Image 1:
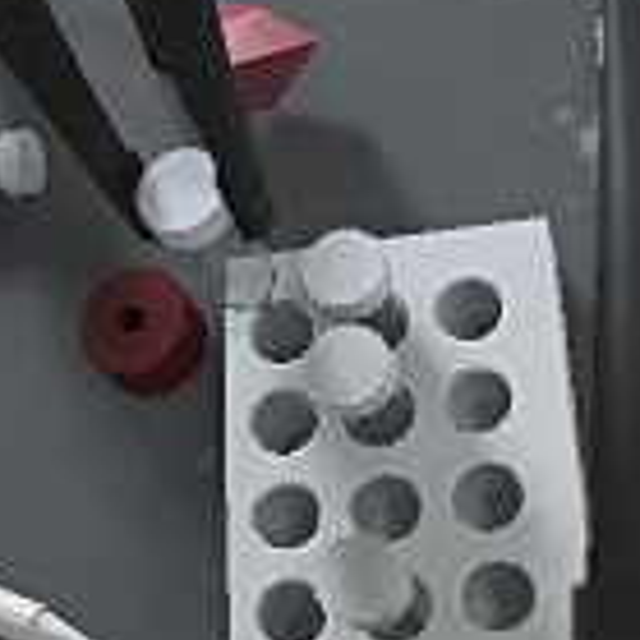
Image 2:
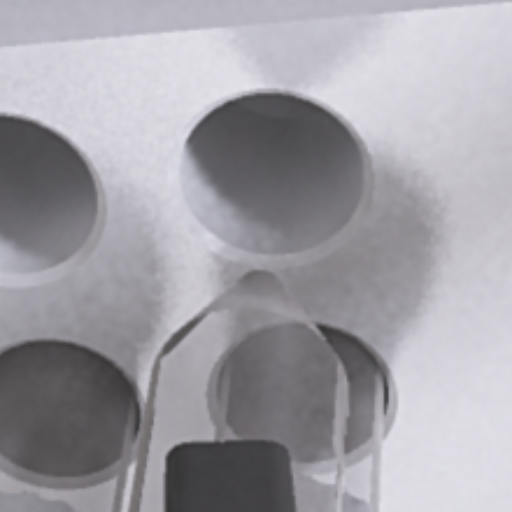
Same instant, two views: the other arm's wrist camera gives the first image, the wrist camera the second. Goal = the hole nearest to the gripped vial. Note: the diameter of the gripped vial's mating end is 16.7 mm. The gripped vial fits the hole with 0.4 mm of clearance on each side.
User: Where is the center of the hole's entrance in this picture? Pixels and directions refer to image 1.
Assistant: (282, 332)
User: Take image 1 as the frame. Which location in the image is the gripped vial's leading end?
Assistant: (261, 304)
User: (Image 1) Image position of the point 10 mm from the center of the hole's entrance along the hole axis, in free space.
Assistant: (271, 317)
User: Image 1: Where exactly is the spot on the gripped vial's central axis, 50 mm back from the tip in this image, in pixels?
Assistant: (195, 211)
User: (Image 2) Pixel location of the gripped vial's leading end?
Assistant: (260, 289)
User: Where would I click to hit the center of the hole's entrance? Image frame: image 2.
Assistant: (271, 181)
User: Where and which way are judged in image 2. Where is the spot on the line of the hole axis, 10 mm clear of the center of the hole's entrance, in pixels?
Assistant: (264, 240)
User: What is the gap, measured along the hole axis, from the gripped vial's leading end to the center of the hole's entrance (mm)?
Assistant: 18.1 mm
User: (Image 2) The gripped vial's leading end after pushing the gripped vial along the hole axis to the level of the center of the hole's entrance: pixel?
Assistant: (272, 180)
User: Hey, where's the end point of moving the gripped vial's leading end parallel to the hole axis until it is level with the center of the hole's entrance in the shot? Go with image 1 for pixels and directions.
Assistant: (281, 332)
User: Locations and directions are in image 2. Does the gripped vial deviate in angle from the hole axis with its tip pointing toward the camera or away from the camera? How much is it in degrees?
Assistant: 0°
